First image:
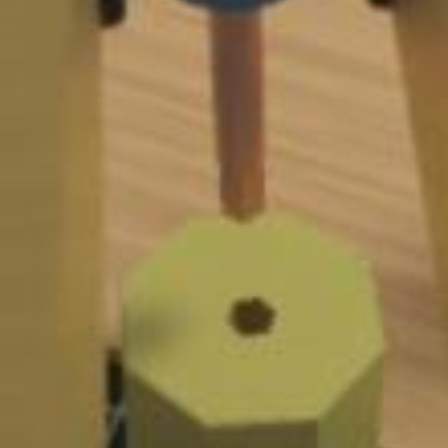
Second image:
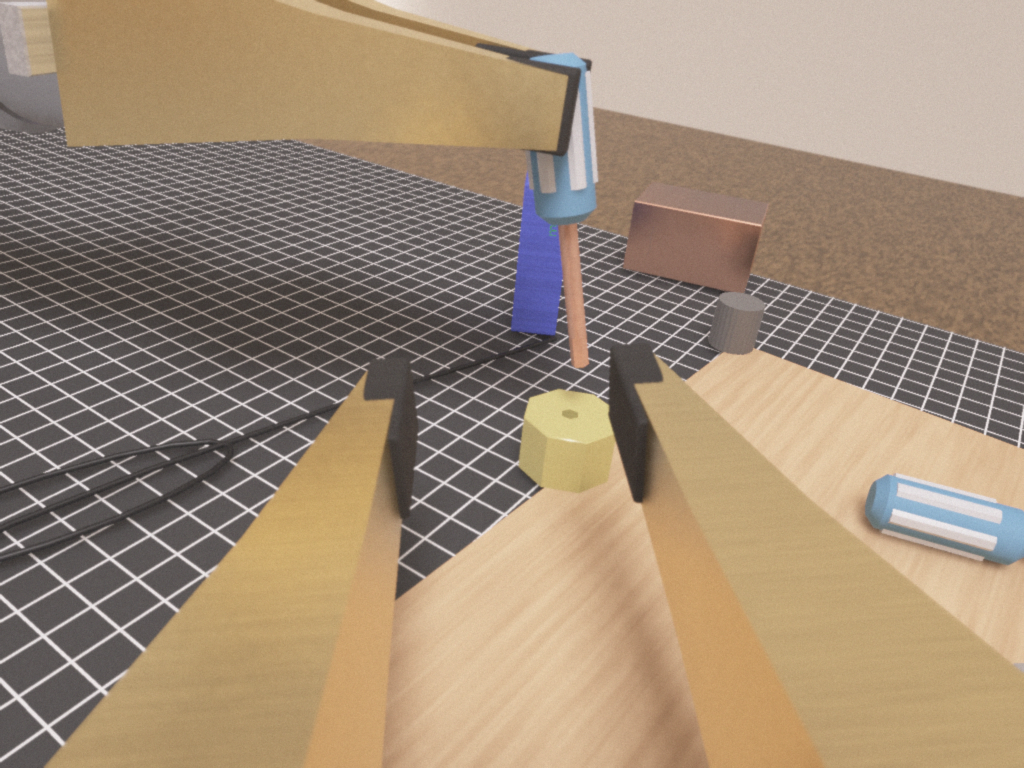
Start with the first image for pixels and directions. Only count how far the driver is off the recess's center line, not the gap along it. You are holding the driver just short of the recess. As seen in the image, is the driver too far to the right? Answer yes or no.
No
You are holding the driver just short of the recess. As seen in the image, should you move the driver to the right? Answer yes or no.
Yes
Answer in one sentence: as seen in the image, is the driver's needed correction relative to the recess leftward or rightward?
Its needed correction is rightward.
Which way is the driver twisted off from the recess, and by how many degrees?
Counterclockwise, 21.0°
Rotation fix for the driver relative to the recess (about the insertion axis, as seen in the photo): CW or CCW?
CW
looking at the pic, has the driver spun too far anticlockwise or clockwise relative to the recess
anticlockwise
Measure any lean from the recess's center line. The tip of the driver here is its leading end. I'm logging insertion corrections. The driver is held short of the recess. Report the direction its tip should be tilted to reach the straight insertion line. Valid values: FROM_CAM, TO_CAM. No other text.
TO_CAM
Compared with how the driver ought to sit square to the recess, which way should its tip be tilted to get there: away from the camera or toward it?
Toward it
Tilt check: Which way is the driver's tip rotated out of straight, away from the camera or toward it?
The tip is rotated 12.8° away from the camera.
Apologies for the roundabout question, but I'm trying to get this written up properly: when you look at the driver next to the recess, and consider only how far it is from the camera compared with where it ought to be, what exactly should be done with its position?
Move it closer to the camera
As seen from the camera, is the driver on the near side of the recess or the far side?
far
